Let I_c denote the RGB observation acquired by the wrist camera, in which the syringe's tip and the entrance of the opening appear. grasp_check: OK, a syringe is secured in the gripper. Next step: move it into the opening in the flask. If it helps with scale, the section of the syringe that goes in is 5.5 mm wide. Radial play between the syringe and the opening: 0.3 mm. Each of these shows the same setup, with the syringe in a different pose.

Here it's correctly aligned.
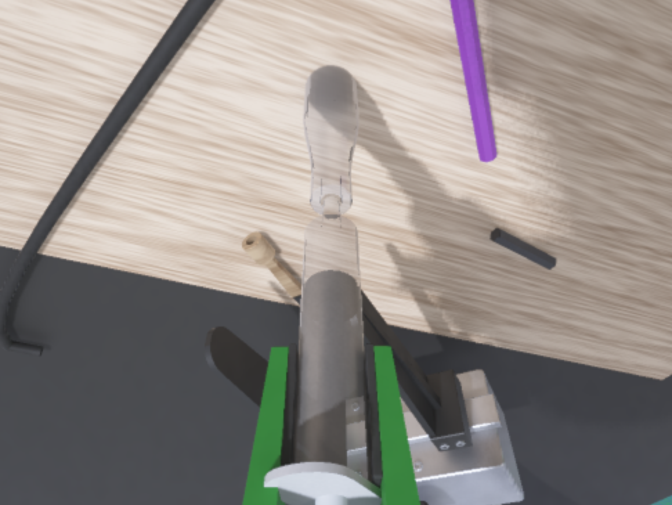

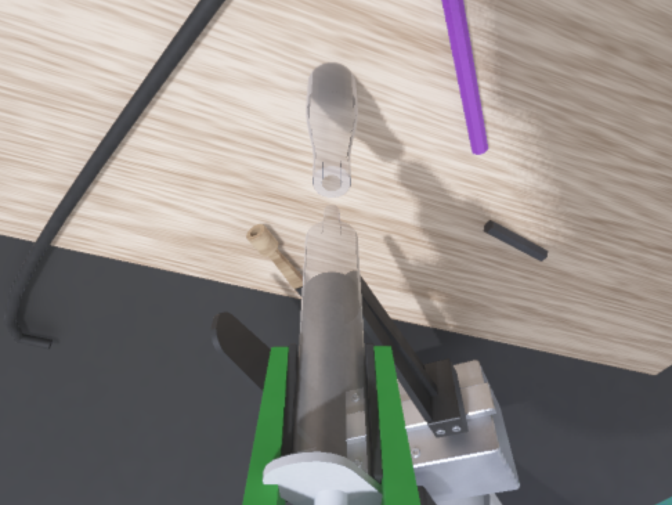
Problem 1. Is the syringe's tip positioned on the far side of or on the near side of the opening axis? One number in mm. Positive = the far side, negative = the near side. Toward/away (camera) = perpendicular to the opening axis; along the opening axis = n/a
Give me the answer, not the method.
0.0

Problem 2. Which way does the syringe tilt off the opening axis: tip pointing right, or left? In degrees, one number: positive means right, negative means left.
0

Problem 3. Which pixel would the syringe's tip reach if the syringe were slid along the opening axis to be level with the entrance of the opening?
(331, 183)

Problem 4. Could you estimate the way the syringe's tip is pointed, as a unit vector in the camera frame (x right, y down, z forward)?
[-0.02, -0.70, 0.72]

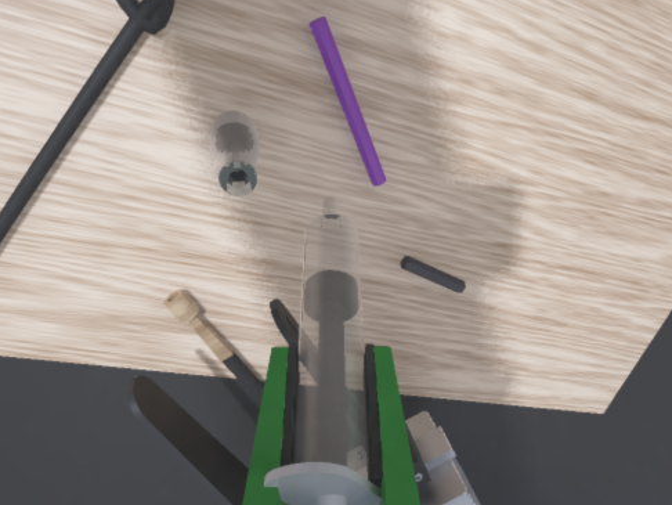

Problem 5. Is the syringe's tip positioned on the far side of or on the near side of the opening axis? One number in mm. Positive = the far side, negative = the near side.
+6.8

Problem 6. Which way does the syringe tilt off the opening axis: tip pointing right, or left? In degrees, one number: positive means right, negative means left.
+15

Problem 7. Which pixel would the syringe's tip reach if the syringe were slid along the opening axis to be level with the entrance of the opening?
(316, 175)

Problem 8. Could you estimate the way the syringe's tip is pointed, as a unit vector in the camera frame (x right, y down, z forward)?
[-0.02, -0.74, 0.67]

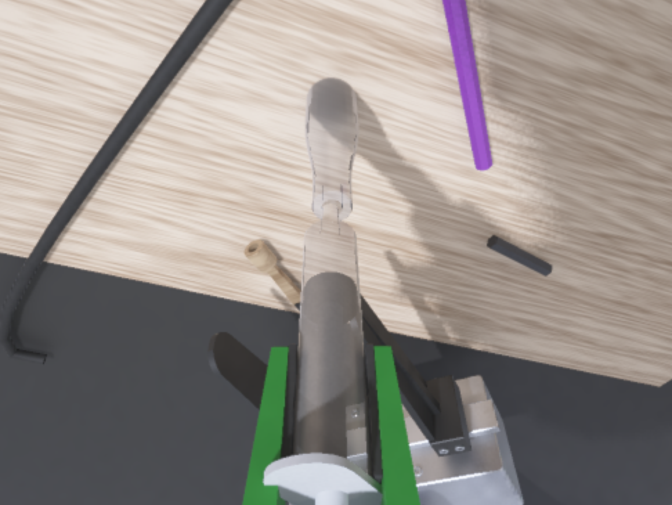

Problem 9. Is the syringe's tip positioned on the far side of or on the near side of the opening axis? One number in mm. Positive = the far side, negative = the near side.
-1.9

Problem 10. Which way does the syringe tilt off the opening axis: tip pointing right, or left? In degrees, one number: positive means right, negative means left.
0

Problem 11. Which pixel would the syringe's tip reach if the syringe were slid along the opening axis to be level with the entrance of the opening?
(330, 202)

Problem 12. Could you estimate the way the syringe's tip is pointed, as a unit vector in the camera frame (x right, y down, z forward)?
[-0.02, -0.70, 0.71]
